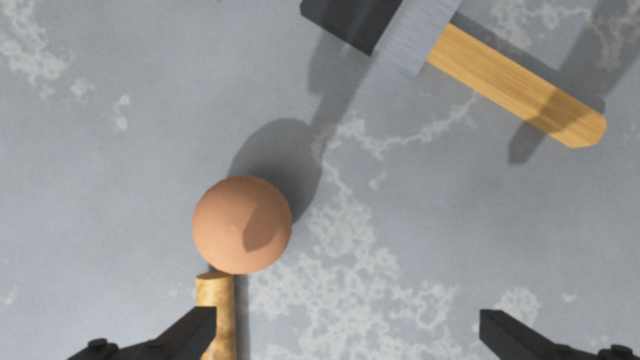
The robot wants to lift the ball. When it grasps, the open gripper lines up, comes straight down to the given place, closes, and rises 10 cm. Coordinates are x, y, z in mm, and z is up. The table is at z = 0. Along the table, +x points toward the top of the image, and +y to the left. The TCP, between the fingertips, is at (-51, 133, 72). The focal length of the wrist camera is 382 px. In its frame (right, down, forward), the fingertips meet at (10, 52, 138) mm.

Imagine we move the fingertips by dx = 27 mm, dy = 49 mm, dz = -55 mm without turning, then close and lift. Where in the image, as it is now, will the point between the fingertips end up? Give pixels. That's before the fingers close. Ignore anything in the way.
(243, 230)

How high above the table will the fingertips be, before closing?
17 mm

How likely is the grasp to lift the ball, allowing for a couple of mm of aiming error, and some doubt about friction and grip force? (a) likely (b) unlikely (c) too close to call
a
